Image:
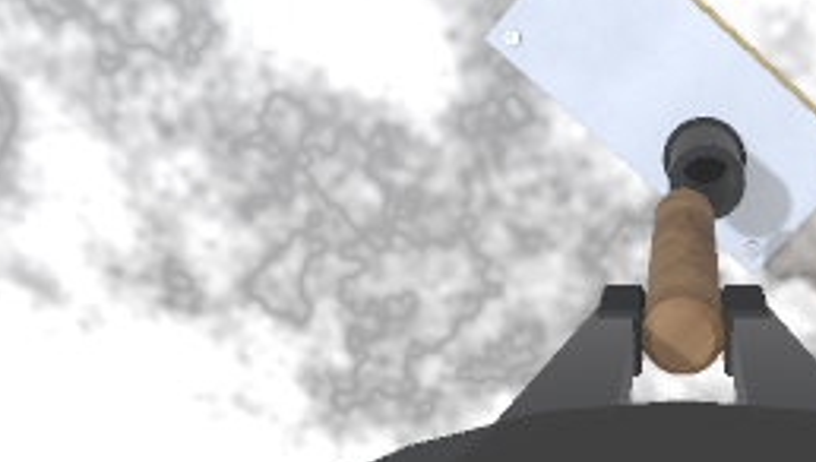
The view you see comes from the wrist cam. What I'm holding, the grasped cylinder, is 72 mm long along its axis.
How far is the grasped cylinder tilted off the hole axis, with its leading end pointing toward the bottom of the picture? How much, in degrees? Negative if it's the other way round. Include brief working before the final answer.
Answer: Leading end at (684, 215)
50 mm back along its center line: (683, 293)
If it were straight, that would be at (684, 280)
The difference has a component of 12.5 px toward the bottom of the picture
At about 5.74 px/mm, that's 12.5 / 5.74 = 2.2 mm
Its tail end leans asin(2.2 / 50) = 3° that way, so its leading end points toward the top of the picture
So: -3
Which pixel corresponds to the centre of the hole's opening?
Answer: (707, 183)
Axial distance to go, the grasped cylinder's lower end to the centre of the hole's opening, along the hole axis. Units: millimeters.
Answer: Unclear when looking along the axis: probably 21 to 49 mm. A look from the side would settle it.
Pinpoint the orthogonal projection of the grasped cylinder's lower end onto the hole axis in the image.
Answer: (710, 211)
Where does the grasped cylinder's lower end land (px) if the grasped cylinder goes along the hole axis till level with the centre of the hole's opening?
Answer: (683, 187)
